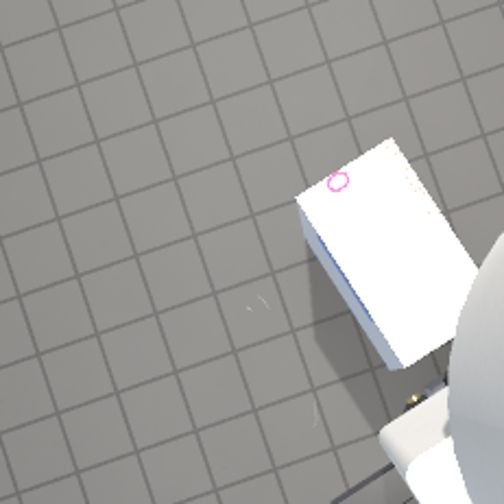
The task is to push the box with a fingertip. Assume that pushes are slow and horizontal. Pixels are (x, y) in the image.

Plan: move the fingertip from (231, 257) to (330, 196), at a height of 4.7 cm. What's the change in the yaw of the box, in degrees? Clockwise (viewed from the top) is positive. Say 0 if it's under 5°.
27
